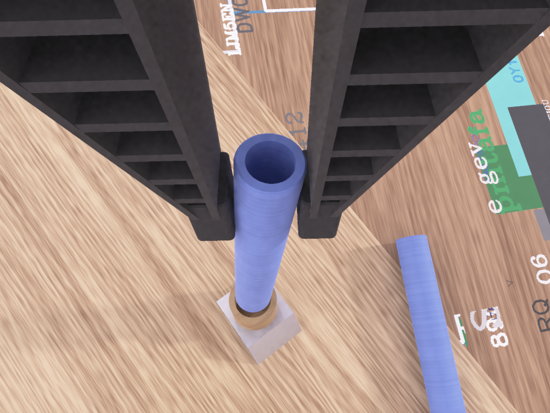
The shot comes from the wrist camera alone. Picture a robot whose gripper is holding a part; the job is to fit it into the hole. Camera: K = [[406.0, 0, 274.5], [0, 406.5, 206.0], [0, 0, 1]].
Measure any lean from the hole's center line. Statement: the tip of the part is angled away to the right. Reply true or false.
false
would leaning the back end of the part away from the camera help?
yes
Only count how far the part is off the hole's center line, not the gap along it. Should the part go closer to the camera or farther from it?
Closer
